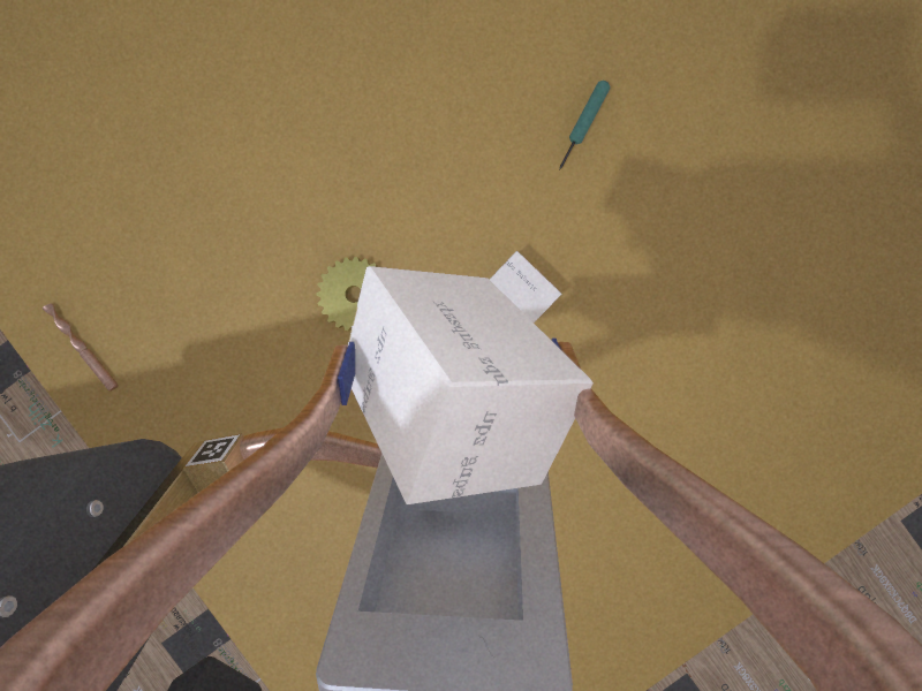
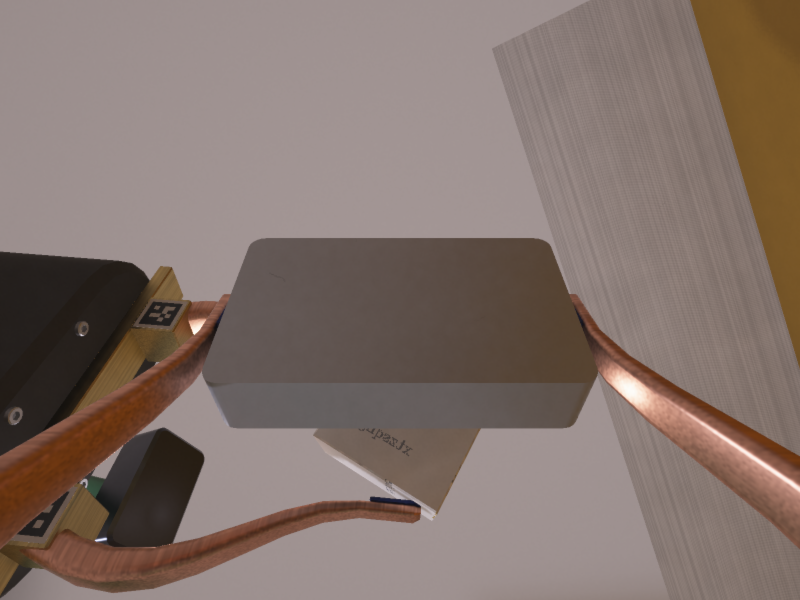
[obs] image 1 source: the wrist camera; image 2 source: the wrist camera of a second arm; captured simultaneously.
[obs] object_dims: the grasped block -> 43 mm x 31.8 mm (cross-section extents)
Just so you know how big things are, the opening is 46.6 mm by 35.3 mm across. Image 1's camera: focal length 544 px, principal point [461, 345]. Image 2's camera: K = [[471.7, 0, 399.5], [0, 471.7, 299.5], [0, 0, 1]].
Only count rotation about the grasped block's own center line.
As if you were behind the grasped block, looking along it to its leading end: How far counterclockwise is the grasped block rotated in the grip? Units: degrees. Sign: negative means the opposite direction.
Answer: 26
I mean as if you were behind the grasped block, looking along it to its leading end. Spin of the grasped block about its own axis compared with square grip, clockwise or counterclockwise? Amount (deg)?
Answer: Counterclockwise, 26°
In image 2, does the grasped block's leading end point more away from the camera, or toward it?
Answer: Toward
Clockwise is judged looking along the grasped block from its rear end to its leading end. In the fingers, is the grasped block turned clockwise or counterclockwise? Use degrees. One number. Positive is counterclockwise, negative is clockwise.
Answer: 26
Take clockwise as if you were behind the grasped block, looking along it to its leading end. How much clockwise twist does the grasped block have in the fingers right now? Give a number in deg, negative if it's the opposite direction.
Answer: -26
